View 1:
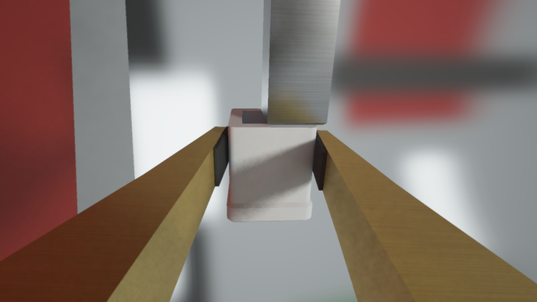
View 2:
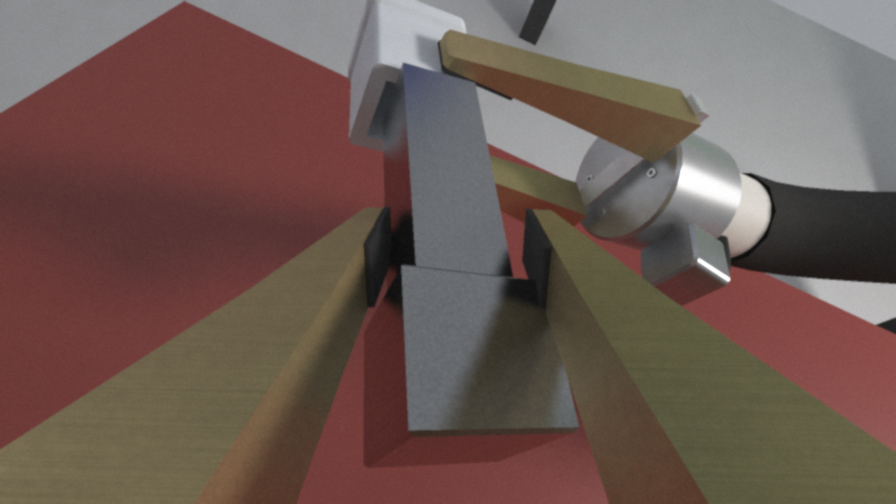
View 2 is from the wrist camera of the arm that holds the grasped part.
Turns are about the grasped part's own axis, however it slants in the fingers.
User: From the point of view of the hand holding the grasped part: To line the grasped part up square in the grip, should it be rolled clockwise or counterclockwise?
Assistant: Counterclockwise
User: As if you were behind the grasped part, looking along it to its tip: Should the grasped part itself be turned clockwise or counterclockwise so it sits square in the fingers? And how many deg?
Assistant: Counterclockwise, 22°
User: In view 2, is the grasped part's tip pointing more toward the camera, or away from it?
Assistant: Away
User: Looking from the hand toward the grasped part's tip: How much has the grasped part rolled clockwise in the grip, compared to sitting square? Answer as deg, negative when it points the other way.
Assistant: 22
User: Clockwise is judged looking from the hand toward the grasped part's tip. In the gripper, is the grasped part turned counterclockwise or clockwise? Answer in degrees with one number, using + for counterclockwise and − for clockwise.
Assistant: -22
